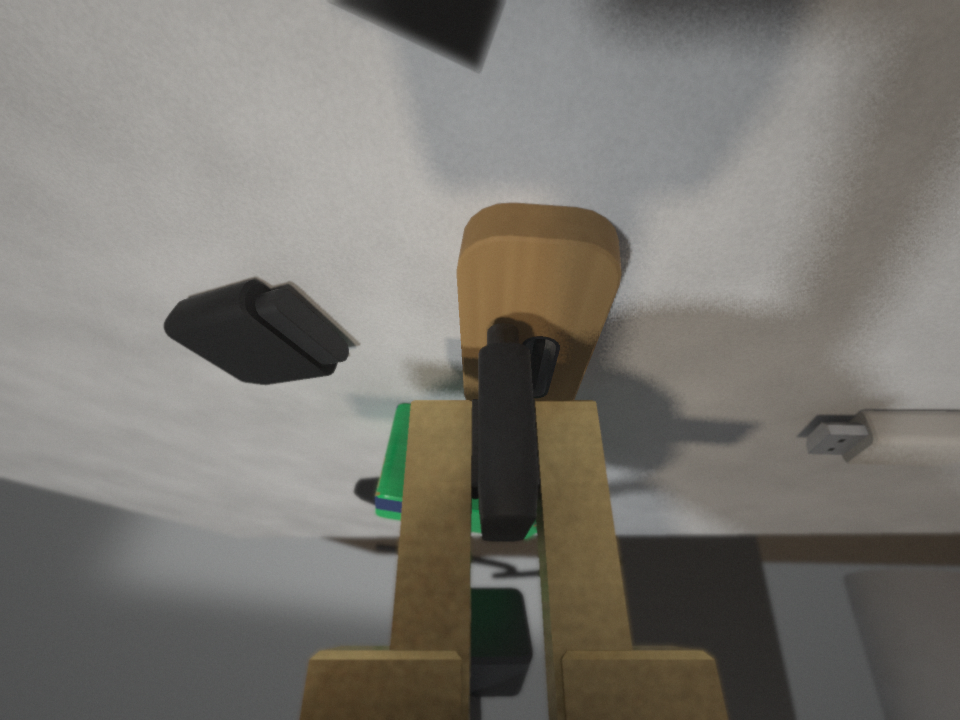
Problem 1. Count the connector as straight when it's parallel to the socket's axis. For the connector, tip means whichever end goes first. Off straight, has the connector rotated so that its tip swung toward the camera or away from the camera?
Toward the camera
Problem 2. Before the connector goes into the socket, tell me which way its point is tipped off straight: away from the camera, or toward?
Toward
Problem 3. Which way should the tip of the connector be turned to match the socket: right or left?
Right
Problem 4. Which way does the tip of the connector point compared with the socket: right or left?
Left
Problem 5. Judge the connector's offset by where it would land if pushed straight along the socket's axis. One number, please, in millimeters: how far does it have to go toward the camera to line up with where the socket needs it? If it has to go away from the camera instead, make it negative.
-8 mm
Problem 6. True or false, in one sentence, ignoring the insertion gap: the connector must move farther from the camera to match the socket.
True, it must move farther from the camera.
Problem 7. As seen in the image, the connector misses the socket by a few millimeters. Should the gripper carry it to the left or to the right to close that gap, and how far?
To the right, 8 mm
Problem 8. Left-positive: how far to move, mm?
-8 mm
